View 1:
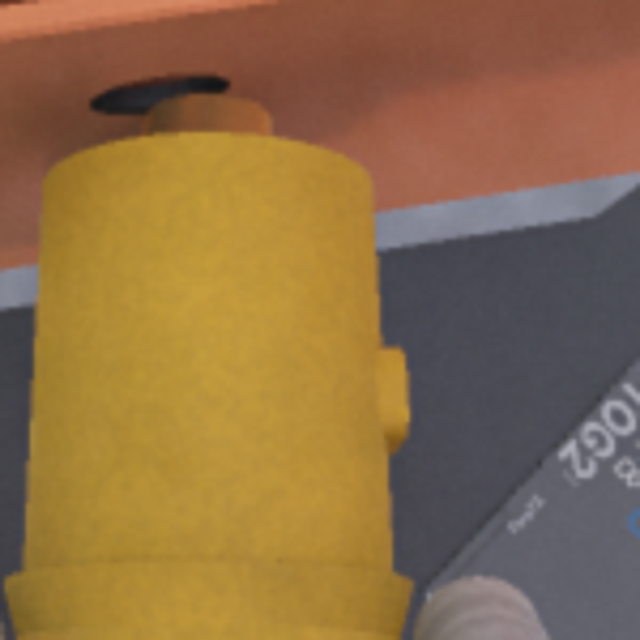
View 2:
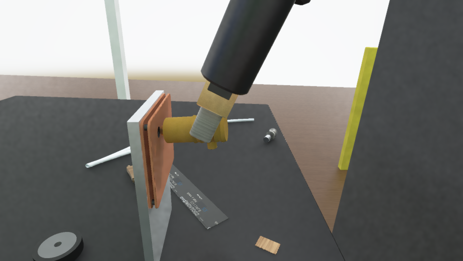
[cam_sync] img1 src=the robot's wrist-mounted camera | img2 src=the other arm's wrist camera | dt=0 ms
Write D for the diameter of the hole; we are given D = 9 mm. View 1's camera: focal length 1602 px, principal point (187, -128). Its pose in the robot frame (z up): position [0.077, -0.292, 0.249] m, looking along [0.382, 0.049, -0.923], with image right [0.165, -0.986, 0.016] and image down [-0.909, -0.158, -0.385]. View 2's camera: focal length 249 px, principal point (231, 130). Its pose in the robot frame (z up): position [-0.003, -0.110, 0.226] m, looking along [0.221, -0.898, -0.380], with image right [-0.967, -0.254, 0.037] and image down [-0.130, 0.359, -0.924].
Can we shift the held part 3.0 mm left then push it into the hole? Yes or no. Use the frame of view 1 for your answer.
No. Tilt the held part's rear end 9 degrees right and 8 degrees away from the camera, pivoting on its tip. Then make that move, and push it straight in.
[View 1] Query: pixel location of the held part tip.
(207, 116)
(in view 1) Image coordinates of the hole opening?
(159, 95)
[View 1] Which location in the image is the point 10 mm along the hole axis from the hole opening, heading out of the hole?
(181, 239)
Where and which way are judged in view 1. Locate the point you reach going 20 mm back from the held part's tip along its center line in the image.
(207, 416)
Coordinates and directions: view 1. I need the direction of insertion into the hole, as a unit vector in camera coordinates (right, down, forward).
[-0.15, -0.91, 0.38]
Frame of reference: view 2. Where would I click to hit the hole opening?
(158, 132)
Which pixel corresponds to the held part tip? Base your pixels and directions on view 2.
(161, 130)
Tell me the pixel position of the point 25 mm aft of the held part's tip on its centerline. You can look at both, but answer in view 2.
(189, 129)
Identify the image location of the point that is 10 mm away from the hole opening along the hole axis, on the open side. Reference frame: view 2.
(170, 132)
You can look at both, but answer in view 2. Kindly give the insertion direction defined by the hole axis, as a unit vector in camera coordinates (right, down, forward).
[-1.00, -0.01, -0.07]
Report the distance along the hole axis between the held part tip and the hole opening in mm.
2.0 mm
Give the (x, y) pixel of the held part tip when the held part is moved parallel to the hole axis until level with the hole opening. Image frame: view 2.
(159, 130)
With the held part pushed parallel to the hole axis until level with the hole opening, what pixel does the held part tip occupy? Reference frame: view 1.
(202, 88)
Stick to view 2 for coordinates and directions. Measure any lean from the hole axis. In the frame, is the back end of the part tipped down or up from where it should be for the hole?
up
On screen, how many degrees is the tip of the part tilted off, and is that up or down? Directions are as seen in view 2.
3°, down
